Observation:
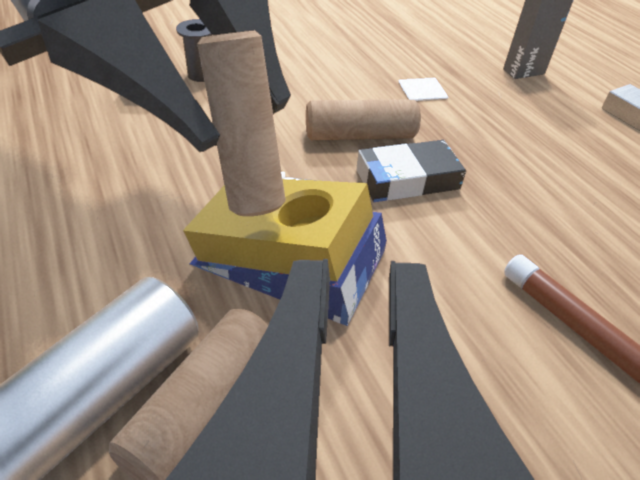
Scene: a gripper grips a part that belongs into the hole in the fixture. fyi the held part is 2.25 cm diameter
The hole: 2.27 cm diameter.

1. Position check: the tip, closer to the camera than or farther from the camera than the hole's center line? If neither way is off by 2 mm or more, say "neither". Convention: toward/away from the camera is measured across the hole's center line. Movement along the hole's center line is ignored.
Closer
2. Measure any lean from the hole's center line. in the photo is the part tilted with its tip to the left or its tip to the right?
left
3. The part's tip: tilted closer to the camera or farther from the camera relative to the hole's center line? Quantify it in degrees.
Closer, 15°
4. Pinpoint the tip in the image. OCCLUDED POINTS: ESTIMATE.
[258, 208]
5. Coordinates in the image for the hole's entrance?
[302, 207]
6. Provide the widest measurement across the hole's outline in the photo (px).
54 px
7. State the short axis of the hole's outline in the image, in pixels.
30 px
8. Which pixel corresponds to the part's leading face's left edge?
[234, 212]
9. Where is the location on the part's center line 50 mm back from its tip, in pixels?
[235, 77]
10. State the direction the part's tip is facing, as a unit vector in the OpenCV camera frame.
[0.12, 0.92, 0.36]
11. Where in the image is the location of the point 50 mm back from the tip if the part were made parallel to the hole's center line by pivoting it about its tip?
[215, 90]
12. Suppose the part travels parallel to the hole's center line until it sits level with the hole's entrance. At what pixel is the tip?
[266, 230]
